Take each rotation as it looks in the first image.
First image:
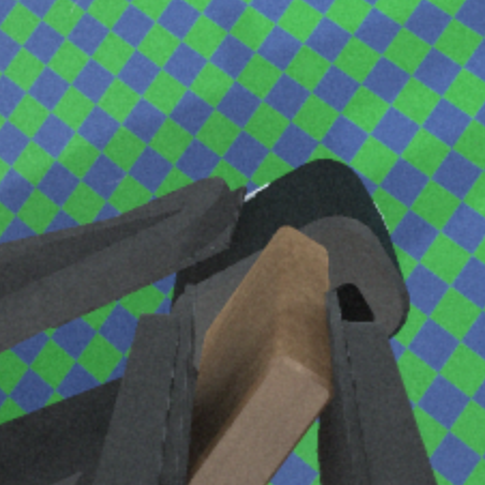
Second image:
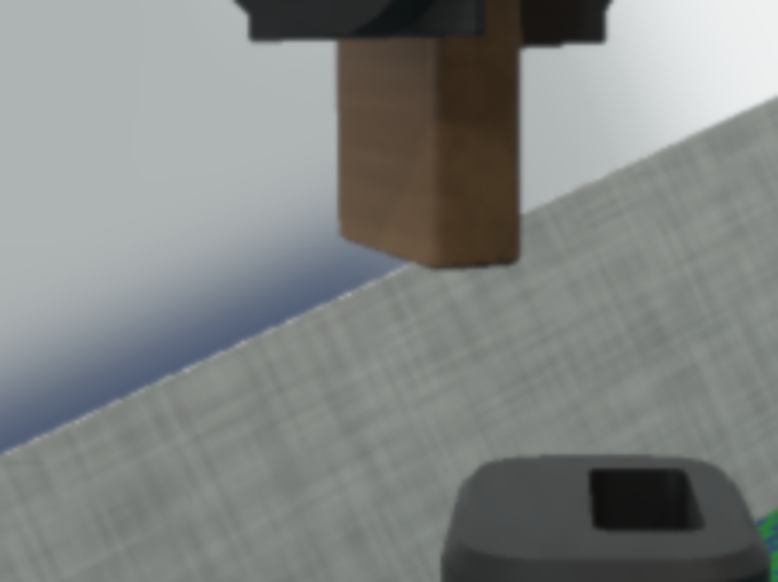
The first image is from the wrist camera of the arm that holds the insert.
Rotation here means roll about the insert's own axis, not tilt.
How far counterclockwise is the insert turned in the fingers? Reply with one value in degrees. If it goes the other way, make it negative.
-30
